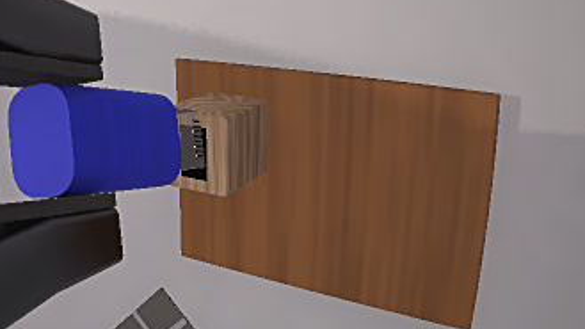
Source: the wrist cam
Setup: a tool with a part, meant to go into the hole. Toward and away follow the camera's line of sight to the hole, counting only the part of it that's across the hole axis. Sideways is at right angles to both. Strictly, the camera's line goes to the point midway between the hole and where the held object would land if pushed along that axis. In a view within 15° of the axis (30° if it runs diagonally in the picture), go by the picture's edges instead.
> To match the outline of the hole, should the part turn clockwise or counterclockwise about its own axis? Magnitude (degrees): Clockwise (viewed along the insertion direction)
Clockwise, 14 degrees
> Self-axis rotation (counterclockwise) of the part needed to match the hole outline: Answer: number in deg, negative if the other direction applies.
-14
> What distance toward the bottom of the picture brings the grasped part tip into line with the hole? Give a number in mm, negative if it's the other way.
2.7
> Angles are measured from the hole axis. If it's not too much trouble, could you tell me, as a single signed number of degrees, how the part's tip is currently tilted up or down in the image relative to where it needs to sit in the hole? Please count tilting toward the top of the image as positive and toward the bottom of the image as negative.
-10°
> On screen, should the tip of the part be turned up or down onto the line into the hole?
up
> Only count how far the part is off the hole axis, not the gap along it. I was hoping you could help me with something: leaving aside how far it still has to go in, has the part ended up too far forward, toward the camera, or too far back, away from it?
forward
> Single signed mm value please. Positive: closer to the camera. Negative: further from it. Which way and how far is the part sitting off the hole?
4.1
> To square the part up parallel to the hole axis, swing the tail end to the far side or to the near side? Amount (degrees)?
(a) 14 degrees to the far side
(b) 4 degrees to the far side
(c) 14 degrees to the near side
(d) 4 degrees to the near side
a
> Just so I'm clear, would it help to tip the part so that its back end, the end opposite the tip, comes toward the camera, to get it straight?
No
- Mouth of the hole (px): (193, 152)
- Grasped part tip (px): (188, 140)
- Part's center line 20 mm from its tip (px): (139, 140)
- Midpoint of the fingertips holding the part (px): (82, 139)
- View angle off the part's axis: 26 degrees
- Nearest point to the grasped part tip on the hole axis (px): (180, 159)
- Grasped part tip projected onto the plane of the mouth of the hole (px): (201, 134)
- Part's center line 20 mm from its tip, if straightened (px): (127, 168)
